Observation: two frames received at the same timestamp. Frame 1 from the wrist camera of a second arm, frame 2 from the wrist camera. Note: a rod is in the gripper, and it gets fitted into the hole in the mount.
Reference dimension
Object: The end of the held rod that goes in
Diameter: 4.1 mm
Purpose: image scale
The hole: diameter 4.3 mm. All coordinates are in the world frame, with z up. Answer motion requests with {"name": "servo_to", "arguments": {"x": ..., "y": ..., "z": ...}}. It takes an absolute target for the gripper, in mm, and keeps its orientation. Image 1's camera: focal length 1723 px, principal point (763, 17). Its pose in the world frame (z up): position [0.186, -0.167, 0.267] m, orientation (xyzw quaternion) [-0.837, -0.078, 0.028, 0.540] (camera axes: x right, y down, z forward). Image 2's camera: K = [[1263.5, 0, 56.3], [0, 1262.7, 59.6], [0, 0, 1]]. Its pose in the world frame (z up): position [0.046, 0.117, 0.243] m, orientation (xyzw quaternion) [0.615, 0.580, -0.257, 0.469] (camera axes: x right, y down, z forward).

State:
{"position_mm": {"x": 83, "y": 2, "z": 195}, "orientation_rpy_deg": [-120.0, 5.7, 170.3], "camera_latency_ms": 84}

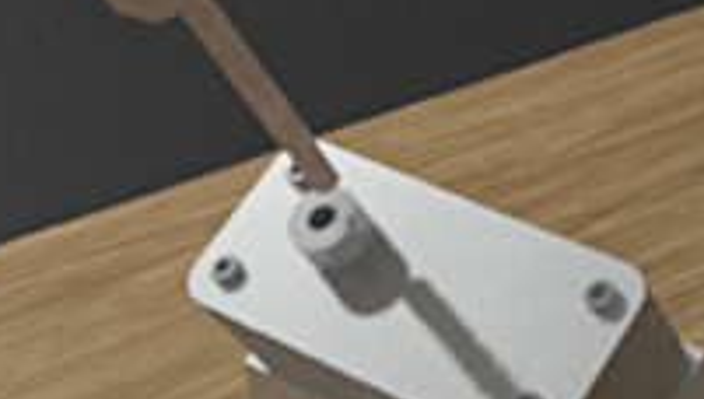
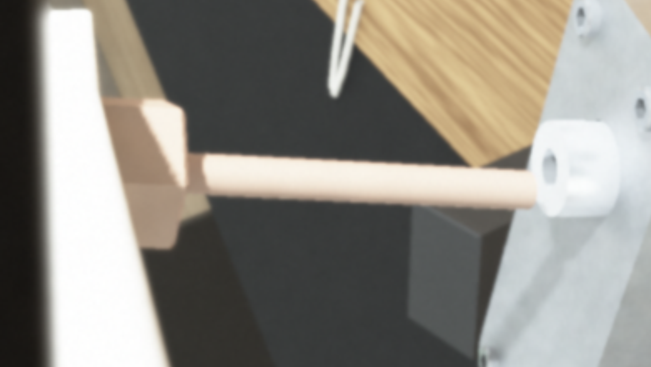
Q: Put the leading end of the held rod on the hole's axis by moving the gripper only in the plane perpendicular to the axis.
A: {"name": "servo_to", "arguments": {"x": 82, "y": -1, "z": 193}}
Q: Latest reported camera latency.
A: 84 ms
